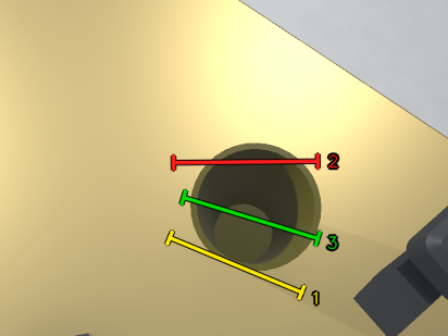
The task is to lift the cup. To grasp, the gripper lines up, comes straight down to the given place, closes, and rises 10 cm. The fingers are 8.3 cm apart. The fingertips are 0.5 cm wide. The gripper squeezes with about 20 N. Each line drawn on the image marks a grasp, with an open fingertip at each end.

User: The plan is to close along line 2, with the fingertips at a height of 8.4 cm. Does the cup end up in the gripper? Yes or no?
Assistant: No
